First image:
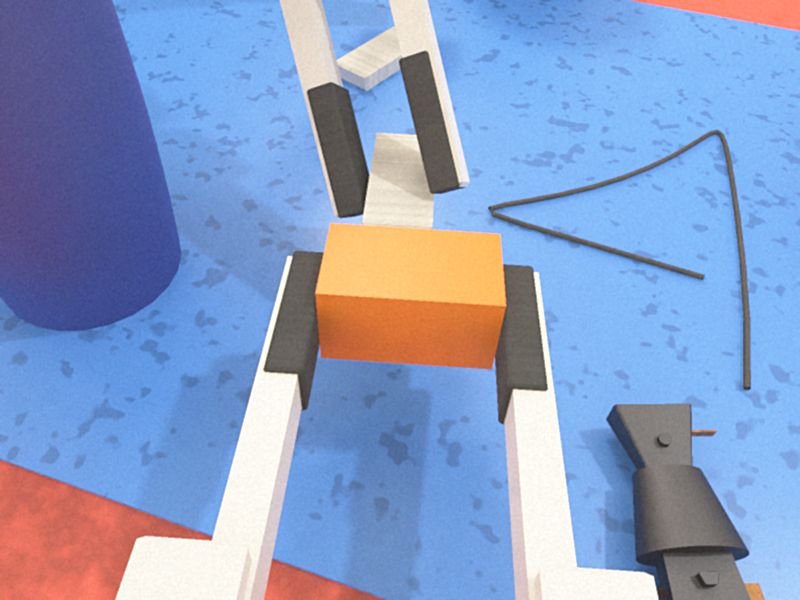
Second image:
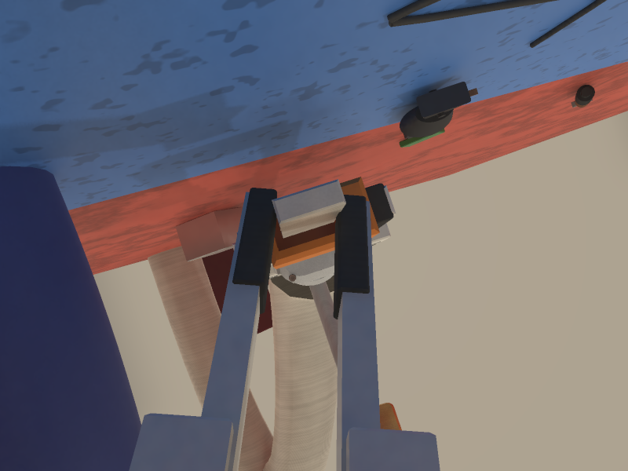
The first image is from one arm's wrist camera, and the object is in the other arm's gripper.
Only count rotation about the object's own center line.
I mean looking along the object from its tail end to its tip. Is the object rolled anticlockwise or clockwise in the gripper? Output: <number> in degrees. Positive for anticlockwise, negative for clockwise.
+22

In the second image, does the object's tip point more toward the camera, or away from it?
away

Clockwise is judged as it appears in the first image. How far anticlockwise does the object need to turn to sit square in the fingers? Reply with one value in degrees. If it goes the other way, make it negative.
+22

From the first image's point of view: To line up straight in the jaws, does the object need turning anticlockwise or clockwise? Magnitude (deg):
22 degrees anticlockwise
